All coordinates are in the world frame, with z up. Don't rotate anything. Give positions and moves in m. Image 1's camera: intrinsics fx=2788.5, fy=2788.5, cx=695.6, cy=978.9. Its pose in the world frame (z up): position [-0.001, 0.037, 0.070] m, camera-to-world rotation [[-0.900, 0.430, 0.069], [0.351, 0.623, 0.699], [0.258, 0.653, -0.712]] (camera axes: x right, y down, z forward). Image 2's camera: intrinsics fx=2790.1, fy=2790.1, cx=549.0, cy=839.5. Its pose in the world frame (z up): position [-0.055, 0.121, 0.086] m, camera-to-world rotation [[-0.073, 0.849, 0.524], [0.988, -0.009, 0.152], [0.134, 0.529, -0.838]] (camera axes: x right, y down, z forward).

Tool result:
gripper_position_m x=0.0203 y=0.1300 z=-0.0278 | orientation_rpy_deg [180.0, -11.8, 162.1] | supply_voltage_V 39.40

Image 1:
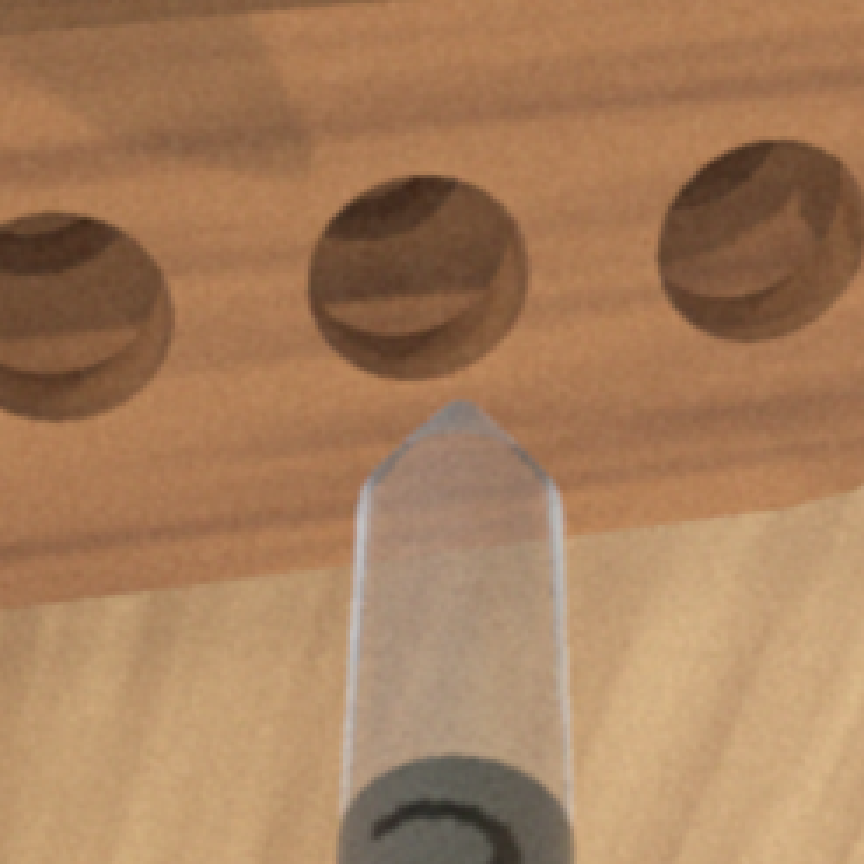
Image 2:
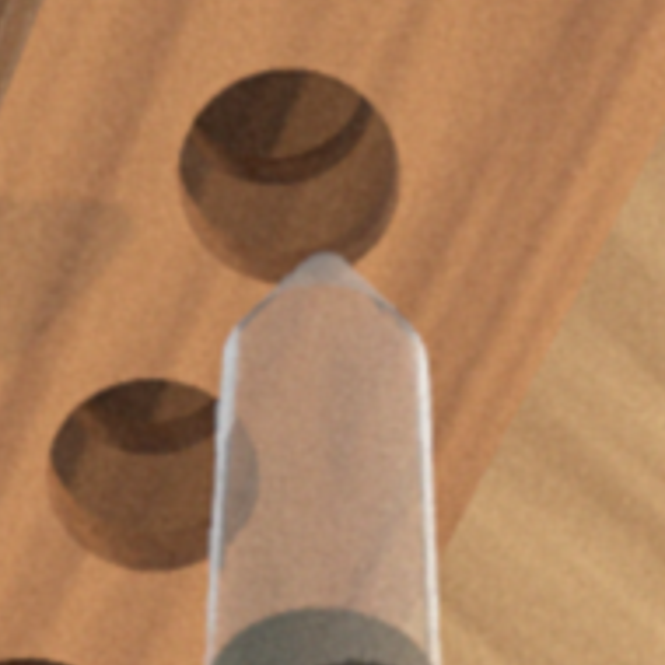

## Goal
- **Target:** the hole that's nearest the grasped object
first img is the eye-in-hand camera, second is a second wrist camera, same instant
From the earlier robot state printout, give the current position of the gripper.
x=0.0203 y=0.1300 z=-0.0278
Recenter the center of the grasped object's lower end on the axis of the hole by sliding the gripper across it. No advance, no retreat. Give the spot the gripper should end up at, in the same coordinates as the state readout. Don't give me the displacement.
x=0.0194 y=0.1286 z=-0.0278
